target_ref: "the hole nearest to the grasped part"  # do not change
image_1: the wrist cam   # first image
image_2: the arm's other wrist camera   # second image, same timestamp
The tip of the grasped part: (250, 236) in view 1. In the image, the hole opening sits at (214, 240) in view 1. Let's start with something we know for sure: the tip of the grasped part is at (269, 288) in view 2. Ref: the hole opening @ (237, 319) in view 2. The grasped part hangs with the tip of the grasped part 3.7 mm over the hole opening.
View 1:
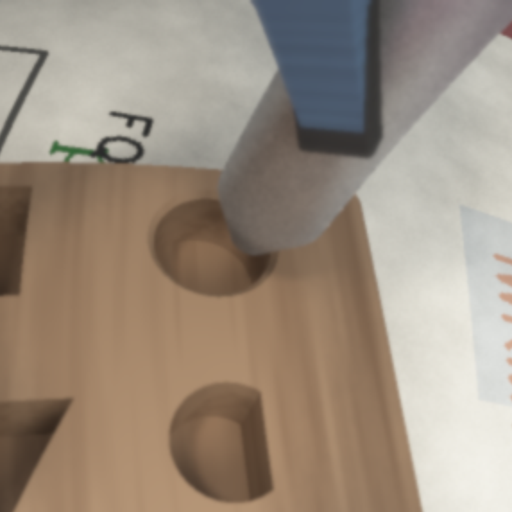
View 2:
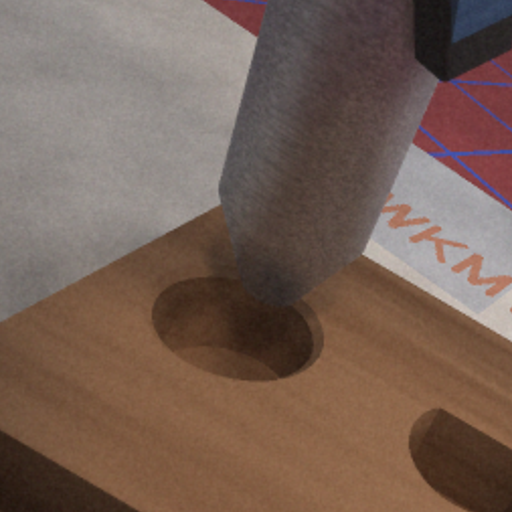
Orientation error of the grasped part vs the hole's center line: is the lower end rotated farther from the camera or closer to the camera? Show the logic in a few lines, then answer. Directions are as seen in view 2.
Lower end at (269, 288)
30 mm back along its center line: (322, 138)
If it were straight, that would be at (307, 136)
The difference has a component of 4.4 px farther from the camera
At about 2.67 px/mm, that's 4.4 / 2.67 = 1.6 mm
Its tail end leans asin(1.6 / 30) = 3° that way, so its lower end points closer to the camera
Final answer: closer
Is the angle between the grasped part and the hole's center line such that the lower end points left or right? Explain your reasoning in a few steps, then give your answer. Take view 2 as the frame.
Lower end at (269, 288)
30 mm back along its center line: (322, 138)
If it were straight, that would be at (307, 136)
The difference has a component of 15.5 px right
At about 6.49 px/mm, that's 15.5 / 6.49 = 2.4 mm
Its tail end leans asin(2.4 / 30) = 5° that way, so its lower end points left
Final answer: left
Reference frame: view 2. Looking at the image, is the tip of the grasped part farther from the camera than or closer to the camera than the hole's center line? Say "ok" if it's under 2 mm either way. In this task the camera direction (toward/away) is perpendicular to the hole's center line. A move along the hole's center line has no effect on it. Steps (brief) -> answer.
View 2: lower end at (269, 288), hole at (237, 319)
View 1: lower end at (250, 236), hole at (214, 240)
Let g be the gap along the axis, d the offset away from view 2's camera, and s the offset to the right in view 2
s ≈ 4.3 mm
In view 2 it looks 7.0 mm out along the axis: 0.79 g + 0.61 d - 0.01 s = 7.0
In view 1 it looks 7.9 mm across the axis (right is positive): 0.74 d + 0.68 s = 7.9
Solving: g = 3.7 mm, d = 6.7 mm
Final answer: farther
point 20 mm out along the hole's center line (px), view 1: (234, 186)
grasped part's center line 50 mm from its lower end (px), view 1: (347, 93)
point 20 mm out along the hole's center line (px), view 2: (258, 224)
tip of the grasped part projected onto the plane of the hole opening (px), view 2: (265, 304)
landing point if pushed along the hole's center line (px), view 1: (246, 245)
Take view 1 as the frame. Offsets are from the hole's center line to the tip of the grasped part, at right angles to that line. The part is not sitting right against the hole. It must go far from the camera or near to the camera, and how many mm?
Near to the camera, by 1.8 mm.
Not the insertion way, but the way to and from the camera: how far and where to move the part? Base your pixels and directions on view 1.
1.8 mm closer to the camera
